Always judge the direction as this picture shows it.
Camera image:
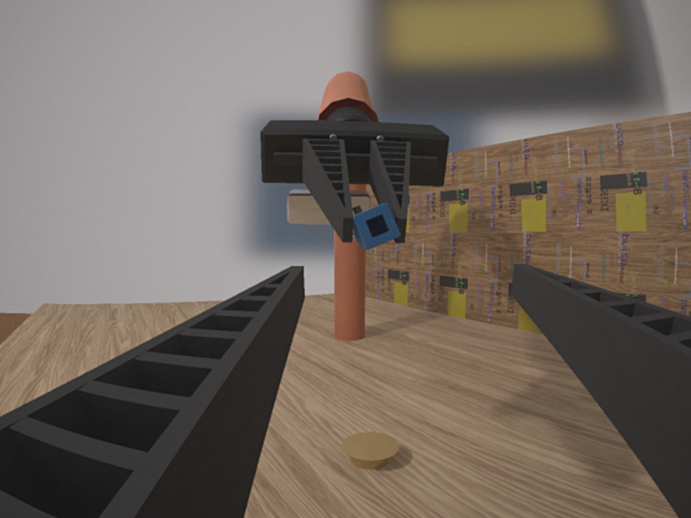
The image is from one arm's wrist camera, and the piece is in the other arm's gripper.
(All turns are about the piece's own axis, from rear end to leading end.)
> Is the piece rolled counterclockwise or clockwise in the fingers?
Counterclockwise

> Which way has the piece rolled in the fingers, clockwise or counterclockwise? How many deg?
23° counterclockwise
